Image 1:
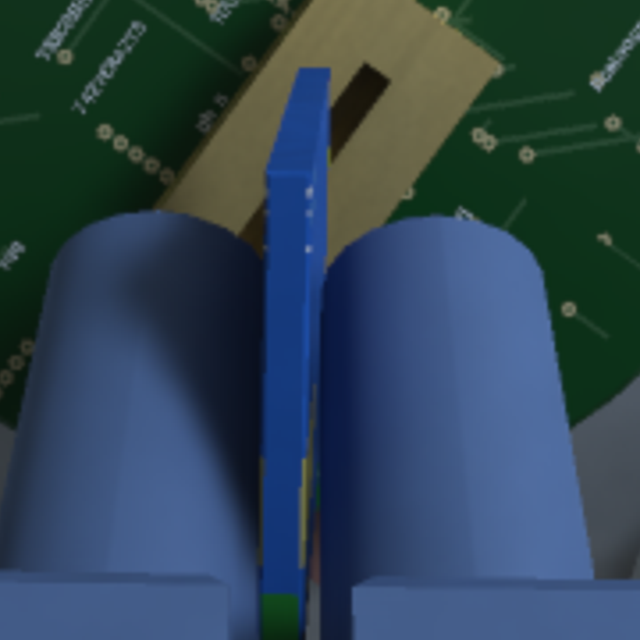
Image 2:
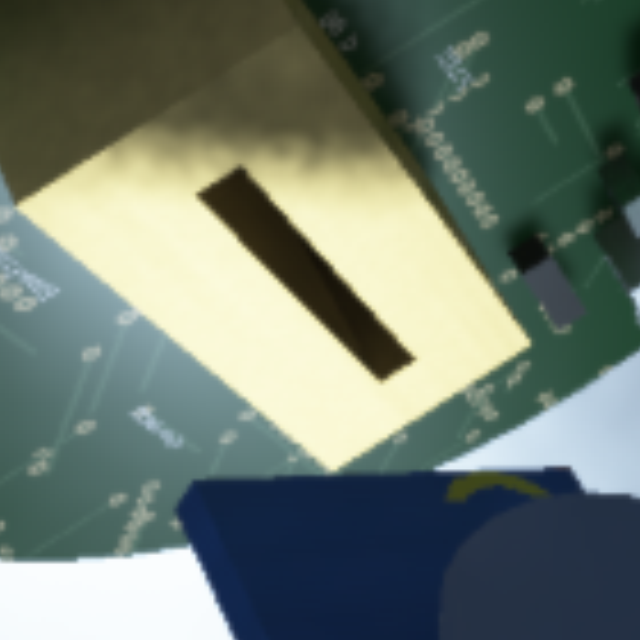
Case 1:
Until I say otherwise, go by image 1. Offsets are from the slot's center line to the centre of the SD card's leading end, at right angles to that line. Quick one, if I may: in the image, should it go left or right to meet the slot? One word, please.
left
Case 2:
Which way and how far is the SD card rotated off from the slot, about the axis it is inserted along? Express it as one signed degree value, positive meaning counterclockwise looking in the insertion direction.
+35°
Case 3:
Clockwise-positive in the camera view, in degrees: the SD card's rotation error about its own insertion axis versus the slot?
-35°
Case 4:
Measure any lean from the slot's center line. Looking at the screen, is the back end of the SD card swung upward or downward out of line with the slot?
downward
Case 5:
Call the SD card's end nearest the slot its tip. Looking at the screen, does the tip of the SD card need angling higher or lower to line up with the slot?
Lower
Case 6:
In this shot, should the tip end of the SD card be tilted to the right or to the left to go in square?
It should be tilted to the left.
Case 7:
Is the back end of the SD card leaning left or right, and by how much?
Left, 3°
